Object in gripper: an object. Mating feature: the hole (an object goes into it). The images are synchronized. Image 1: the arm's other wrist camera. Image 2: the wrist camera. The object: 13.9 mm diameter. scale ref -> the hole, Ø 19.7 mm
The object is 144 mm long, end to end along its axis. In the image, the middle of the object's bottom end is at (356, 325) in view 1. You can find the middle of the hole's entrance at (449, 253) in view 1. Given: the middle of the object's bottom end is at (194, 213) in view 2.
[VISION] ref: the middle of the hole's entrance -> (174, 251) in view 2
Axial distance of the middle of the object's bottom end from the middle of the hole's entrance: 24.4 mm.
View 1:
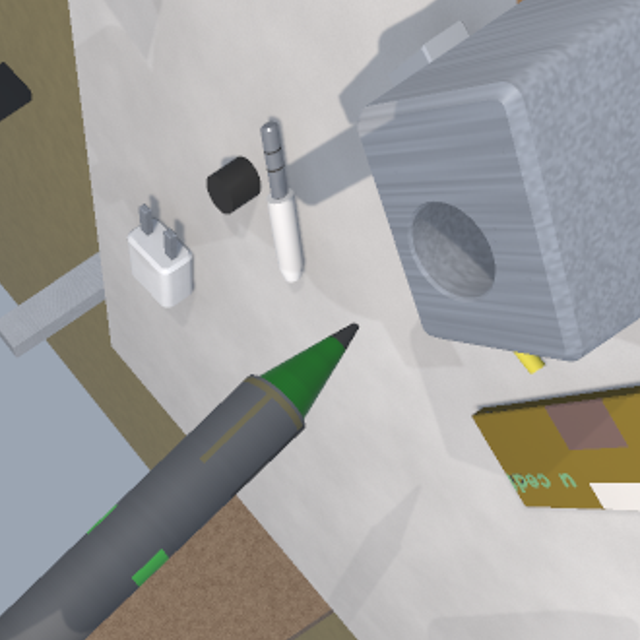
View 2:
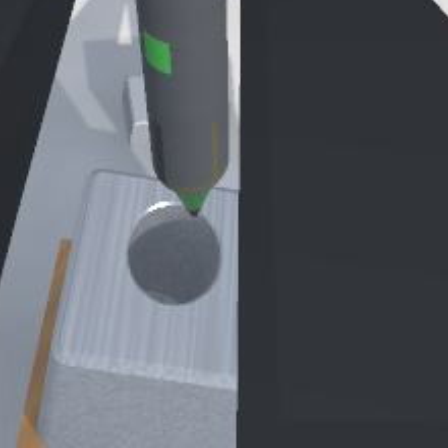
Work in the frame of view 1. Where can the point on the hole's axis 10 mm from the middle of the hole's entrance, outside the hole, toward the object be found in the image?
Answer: (405, 283)
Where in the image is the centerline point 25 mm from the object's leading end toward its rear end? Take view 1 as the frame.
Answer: (254, 423)
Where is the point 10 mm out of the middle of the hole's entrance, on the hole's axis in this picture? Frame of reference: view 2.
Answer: (181, 226)
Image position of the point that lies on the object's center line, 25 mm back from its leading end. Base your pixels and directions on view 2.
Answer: (189, 138)
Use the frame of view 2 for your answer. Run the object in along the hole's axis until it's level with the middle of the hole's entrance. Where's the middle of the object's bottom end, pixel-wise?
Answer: (175, 275)
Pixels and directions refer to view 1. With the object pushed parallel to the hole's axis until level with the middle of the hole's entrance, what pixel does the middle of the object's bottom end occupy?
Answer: (467, 250)
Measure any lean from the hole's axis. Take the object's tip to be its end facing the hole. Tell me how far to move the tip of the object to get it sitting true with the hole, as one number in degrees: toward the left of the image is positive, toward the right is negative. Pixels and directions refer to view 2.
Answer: 10°
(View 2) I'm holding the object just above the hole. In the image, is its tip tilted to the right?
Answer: Yes
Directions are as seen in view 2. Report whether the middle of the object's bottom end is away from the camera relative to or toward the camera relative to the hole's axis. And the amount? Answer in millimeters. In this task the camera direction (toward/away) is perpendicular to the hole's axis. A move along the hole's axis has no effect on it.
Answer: 4.4 mm toward
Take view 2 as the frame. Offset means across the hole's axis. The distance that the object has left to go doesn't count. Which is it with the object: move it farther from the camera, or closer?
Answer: Move it farther from the camera, 4.4 mm.
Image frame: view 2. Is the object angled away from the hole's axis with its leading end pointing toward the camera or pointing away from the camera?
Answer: away
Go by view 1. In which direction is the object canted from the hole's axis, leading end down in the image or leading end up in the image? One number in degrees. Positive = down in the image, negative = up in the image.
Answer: -10
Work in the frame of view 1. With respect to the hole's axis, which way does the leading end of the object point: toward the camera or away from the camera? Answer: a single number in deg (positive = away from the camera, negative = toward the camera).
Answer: -4
